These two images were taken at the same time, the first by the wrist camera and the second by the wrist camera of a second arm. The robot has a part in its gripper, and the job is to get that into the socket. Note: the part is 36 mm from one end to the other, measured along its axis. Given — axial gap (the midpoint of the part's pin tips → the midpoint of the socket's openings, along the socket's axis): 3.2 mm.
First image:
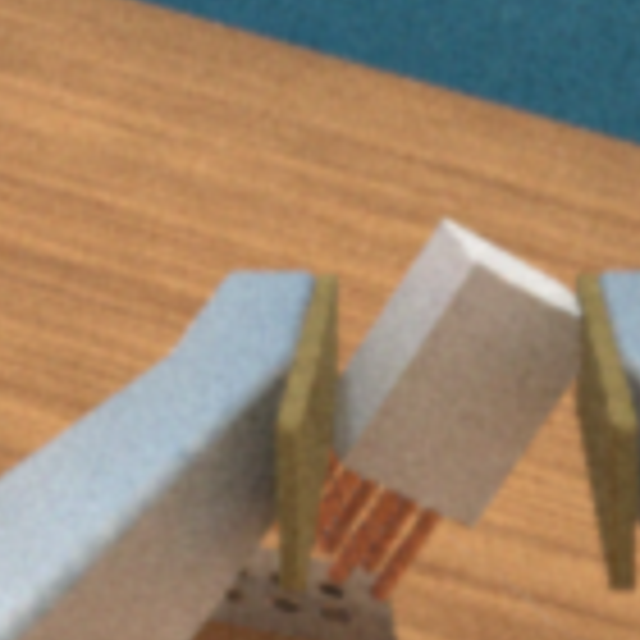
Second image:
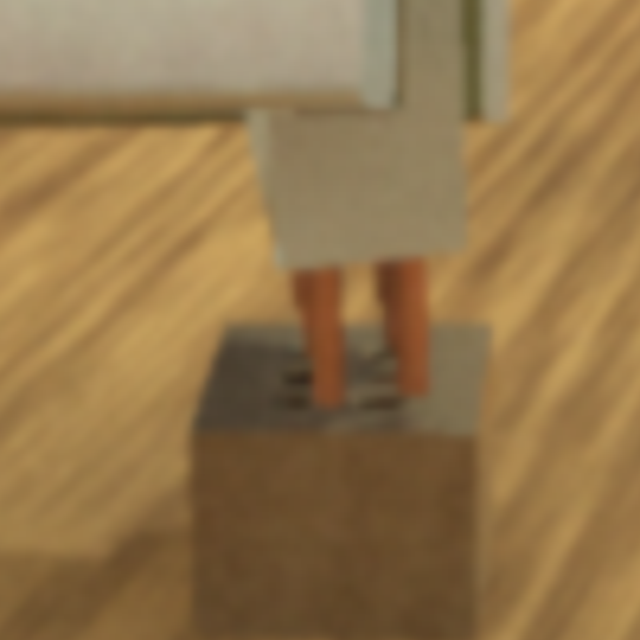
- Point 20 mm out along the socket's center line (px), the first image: (337, 405)

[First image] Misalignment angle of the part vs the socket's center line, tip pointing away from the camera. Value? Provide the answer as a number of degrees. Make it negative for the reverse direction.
-3

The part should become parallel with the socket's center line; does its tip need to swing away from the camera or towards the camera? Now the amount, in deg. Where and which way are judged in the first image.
Away, 3°

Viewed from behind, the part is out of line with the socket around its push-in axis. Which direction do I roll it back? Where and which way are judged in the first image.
Clockwise
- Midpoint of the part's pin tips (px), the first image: (330, 563)
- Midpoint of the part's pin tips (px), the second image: (360, 346)
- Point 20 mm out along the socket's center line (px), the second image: (340, 67)
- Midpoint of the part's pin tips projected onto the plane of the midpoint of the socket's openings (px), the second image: (361, 394)

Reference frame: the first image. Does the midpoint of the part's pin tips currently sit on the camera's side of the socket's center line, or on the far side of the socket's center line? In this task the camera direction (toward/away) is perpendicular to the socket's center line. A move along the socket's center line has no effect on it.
Far side

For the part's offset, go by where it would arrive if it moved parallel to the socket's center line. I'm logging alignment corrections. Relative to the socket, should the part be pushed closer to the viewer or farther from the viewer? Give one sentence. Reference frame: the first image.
It should be pushed closer to the viewer.
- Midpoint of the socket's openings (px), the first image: (285, 591)

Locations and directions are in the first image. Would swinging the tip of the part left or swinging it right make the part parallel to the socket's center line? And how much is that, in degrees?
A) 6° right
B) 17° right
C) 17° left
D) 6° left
B

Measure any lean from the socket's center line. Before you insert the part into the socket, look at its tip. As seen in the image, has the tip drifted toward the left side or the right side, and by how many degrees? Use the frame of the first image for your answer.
The left side, 17 degrees
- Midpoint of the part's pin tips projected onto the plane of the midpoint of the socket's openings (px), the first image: (322, 592)
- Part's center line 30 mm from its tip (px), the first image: (493, 319)
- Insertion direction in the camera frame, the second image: [0.06, 0.95, 0.30]

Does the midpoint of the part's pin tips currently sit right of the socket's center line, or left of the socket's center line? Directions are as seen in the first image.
Right

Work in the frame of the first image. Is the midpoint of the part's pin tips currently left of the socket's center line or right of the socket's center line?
Right
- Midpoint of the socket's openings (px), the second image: (345, 375)

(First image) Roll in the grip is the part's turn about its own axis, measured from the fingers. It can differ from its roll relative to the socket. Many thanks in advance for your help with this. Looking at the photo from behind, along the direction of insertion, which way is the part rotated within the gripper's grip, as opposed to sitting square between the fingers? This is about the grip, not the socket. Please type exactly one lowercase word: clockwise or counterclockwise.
counterclockwise

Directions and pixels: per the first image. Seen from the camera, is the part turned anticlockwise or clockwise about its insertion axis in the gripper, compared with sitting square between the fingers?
Anticlockwise

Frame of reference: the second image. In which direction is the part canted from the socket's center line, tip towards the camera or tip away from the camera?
Away

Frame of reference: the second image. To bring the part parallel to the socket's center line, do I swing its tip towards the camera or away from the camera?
Towards
